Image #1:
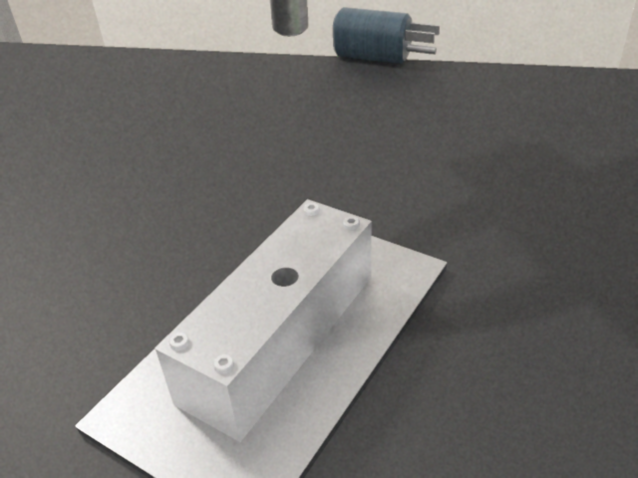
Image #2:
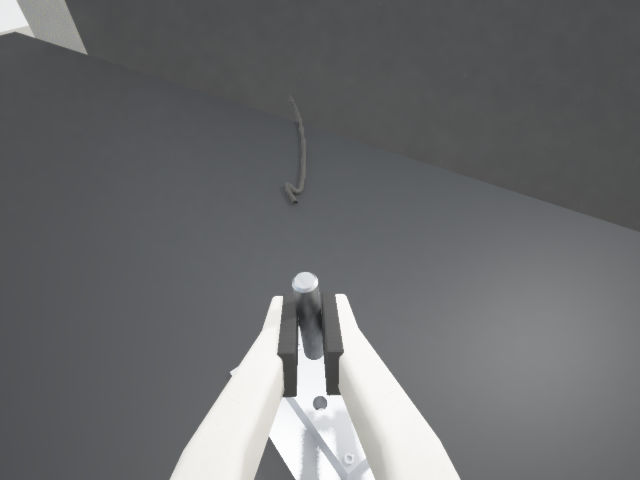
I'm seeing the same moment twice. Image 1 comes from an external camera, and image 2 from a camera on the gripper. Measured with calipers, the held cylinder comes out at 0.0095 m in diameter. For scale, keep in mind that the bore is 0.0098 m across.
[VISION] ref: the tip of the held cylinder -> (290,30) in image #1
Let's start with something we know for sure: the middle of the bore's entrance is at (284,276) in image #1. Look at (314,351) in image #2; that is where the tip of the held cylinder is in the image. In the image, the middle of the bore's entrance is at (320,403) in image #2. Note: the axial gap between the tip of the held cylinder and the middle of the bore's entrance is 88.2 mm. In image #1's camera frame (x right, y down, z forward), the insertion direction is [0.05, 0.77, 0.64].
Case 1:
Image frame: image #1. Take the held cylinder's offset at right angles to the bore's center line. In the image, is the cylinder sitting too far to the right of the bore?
Yes

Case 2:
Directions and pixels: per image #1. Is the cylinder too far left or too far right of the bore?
right
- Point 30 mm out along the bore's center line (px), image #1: (276,208)
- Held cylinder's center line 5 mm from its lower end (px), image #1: (289,11)
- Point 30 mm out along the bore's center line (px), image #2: (320,384)
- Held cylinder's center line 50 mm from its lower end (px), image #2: (305,284)
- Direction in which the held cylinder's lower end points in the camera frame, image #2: [0.05, 0.70, 0.71]
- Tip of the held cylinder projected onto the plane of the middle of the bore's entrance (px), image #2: (314,417)
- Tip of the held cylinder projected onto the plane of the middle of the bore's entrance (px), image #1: (311,275)
